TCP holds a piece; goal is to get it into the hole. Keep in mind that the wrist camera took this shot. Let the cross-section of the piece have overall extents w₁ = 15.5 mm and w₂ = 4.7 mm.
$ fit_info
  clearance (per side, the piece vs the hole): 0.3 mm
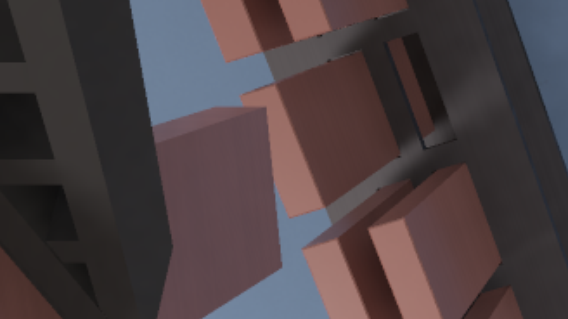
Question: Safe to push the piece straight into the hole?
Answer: Not yet. Tilt the piece's tail end 3 deg right, pivoting on its tip. Twist it 17 deg counterclockwise, as seen from its tail end. Then slide it straight in.
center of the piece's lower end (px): (250, 187)
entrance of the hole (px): (420, 91)
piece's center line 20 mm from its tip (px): (166, 226)
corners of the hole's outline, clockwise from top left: (382, 42), (417, 32), (457, 139), (423, 150)
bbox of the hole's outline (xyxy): [382, 32, 457, 150]
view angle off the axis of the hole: 13 deg
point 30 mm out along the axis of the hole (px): (373, 118)
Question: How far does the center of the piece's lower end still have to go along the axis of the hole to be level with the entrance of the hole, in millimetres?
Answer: Can't tell exactly from nearly end-on: roughly 77 to 103 mm. A side view would help.
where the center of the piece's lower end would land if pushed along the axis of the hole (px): (420, 92)
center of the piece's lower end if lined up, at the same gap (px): (250, 187)
